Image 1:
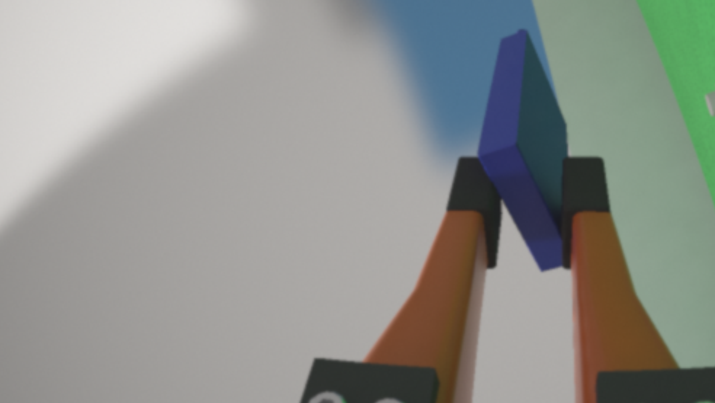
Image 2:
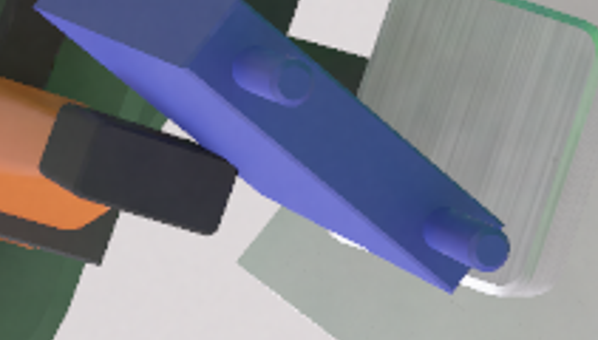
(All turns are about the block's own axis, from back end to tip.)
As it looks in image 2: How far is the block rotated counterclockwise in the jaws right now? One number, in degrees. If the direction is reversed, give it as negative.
-20.6
